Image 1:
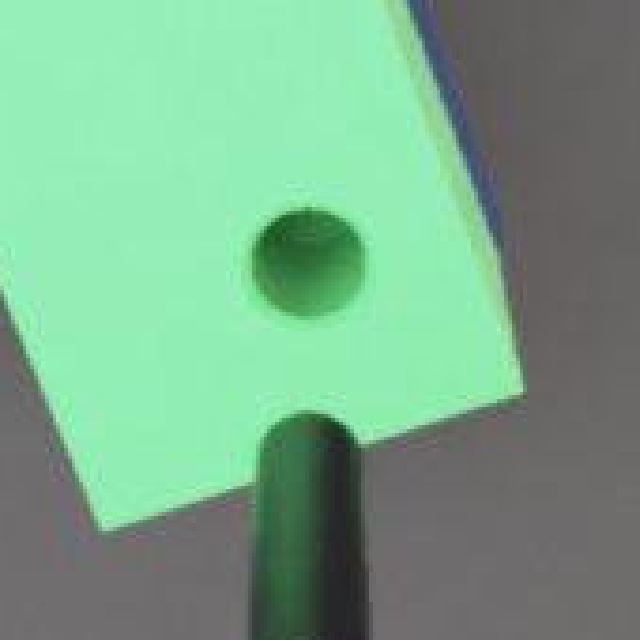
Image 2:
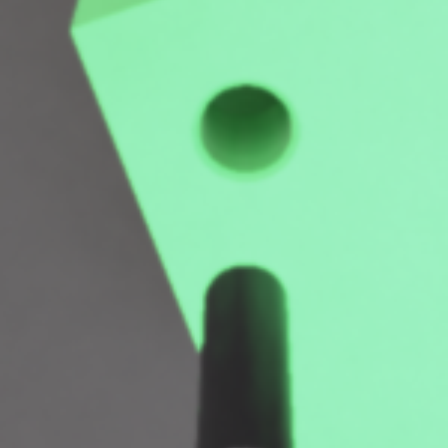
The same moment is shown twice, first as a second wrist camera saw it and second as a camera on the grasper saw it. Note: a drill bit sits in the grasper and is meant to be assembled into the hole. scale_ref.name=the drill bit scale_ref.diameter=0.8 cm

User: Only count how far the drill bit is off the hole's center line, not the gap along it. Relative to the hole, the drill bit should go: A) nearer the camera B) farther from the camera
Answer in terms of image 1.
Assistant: B
